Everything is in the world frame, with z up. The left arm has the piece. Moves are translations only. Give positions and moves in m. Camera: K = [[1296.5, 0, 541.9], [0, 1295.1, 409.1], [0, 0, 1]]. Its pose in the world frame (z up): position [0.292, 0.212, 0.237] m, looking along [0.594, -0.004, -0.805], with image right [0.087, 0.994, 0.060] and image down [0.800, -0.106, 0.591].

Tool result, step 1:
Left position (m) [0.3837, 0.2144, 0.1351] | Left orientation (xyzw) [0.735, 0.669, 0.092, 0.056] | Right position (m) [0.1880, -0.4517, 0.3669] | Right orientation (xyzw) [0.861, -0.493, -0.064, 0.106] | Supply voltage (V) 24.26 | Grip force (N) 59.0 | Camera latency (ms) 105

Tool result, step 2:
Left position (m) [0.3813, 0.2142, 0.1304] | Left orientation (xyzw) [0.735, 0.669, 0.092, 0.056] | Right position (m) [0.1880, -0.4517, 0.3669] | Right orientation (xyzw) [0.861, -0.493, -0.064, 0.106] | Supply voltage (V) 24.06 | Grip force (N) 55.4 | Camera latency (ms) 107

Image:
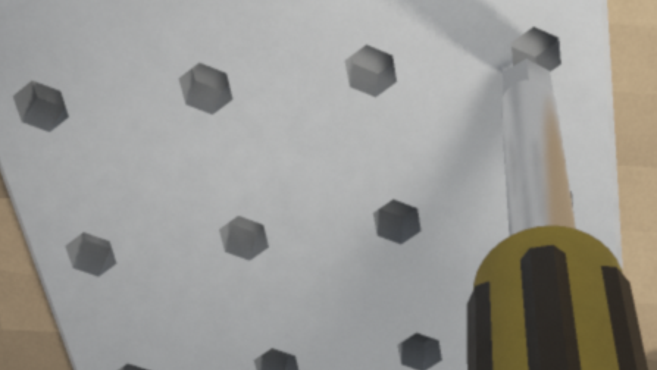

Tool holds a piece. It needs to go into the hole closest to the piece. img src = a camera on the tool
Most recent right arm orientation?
[0.861, -0.493, -0.064, 0.106]
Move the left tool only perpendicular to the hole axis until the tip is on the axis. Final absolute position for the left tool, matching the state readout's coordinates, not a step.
[0.3794, 0.2166, 0.1304]
